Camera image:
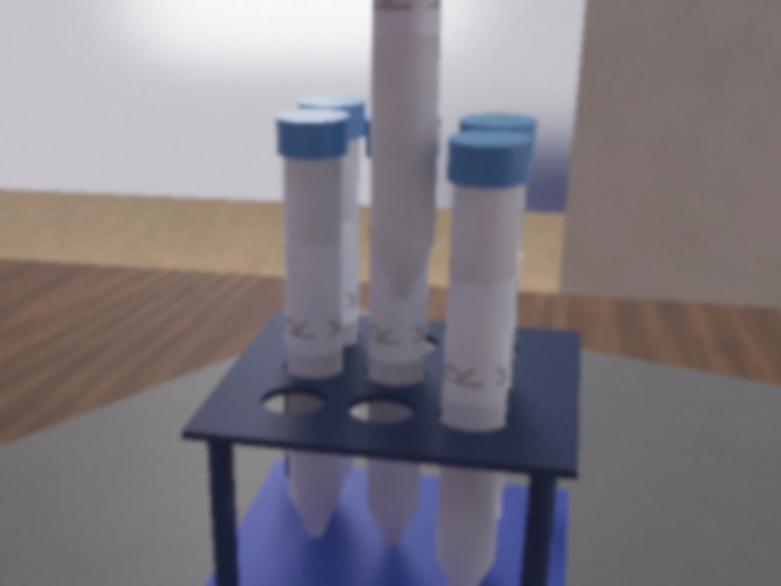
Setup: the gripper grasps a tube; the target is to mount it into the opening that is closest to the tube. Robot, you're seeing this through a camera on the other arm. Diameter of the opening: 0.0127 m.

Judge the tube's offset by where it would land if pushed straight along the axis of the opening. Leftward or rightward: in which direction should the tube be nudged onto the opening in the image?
Leftward
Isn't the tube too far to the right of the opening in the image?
Yes
